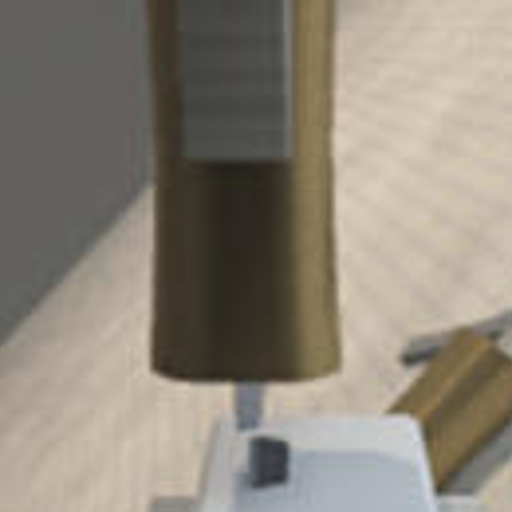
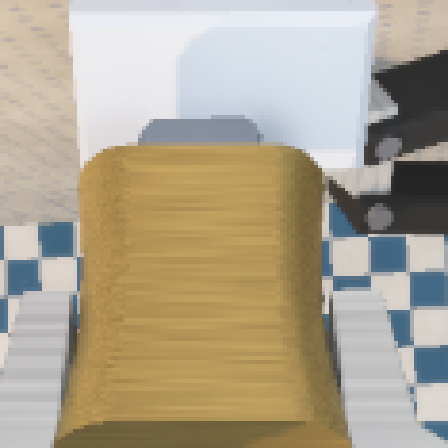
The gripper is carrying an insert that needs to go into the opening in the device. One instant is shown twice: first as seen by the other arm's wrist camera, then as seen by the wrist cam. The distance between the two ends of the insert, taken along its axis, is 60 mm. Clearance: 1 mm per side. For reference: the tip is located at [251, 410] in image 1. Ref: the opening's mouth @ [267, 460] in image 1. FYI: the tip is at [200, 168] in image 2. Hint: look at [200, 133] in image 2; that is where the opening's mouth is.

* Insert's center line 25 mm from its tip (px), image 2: [201, 281]
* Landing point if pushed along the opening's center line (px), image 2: [200, 143]
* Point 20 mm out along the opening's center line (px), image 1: [264, 298]
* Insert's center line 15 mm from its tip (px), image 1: [249, 286]
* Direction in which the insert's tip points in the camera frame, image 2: [0.01, -0.68, 0.73]
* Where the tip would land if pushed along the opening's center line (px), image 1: [252, 460]
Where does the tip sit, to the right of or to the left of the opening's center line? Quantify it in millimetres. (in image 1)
1.8 mm left
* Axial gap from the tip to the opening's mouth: 6.4 mm
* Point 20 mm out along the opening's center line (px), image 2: [200, 217]
